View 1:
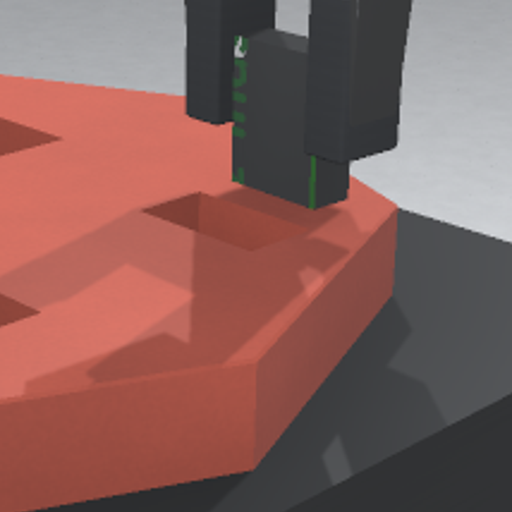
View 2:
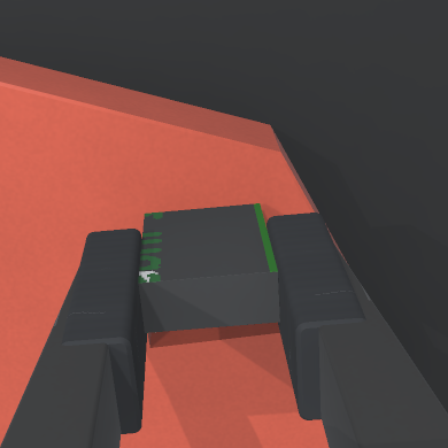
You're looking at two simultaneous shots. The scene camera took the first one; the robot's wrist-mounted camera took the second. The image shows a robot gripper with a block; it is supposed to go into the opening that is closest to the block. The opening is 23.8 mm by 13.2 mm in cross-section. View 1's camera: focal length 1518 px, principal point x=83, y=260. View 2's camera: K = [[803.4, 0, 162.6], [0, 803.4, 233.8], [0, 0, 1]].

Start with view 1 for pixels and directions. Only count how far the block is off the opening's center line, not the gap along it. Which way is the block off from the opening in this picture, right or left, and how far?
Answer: Right, 9.9 mm
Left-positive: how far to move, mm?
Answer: 9.9 mm
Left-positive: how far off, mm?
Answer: -9.9 mm
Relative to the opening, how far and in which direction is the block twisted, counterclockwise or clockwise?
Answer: It's twisted 2° clockwise.
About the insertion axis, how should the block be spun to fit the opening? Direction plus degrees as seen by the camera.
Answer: CCW 2°
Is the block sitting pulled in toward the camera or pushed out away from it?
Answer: Pushed out away from the camera, 10.8 mm.
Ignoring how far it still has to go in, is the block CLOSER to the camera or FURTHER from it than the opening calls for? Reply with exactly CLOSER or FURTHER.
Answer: FURTHER
